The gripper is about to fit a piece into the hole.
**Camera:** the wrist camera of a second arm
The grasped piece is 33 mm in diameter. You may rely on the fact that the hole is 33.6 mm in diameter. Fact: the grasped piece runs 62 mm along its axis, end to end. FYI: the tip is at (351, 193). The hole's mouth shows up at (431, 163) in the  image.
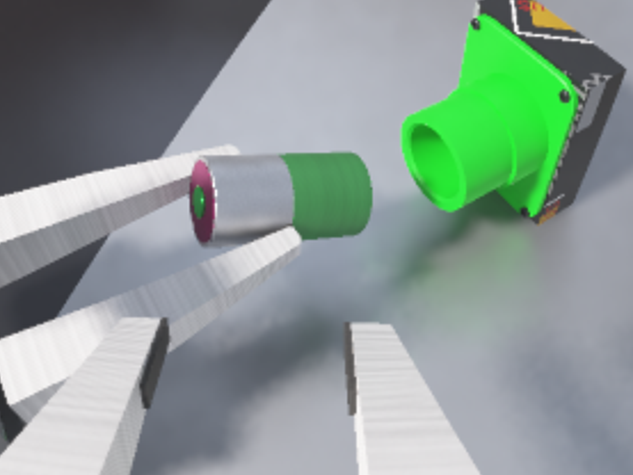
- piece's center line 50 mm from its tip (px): (230, 200)
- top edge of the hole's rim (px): (414, 127)
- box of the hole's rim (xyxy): [407, 125, 457, 199]
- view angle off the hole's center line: 61 degrees
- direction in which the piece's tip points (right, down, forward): [0.89, 0.00, 0.46]
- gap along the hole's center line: 38.6 mm
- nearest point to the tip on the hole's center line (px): (354, 201)
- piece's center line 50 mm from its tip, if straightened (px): (237, 247)
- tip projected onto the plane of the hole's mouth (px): (429, 156)
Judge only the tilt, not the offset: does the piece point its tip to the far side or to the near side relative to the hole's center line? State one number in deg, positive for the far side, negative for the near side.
10
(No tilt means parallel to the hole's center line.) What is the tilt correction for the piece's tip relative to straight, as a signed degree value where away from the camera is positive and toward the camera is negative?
-10°
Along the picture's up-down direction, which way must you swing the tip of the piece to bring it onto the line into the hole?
Upward
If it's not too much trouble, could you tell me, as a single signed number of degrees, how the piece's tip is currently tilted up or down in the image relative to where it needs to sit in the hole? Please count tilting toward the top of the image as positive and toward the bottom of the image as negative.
-19°
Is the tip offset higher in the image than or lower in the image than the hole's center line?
higher
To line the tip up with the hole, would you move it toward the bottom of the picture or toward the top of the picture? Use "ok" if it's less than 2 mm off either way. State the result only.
down
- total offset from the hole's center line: 3.3 mm
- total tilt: 21 degrees
